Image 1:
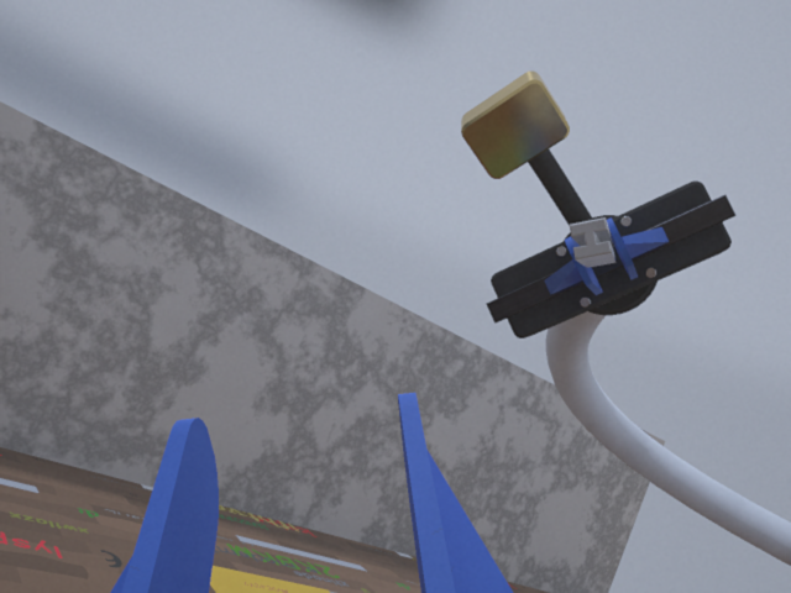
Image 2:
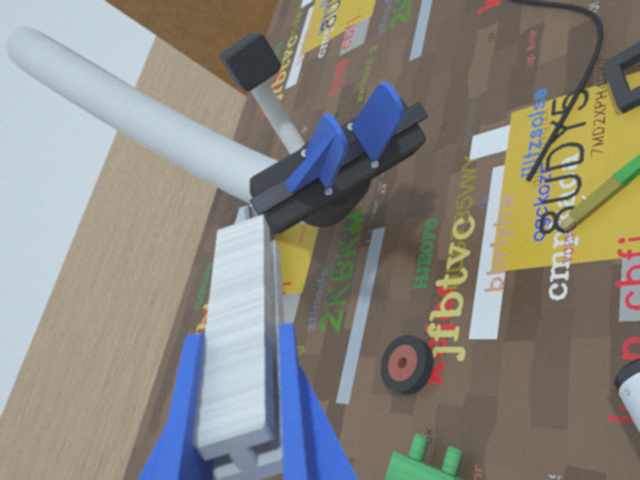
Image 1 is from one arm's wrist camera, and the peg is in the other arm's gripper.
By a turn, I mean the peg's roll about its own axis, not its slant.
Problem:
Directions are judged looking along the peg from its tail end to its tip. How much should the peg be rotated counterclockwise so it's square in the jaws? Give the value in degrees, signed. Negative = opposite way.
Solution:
-14

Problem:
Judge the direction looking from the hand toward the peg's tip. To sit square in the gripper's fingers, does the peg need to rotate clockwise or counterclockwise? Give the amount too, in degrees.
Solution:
clockwise, 14 deg

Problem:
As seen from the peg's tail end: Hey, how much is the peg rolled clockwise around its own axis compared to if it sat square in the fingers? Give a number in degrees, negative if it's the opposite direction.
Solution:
-14

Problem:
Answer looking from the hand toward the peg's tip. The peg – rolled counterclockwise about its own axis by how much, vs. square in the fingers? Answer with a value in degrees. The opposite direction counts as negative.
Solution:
14
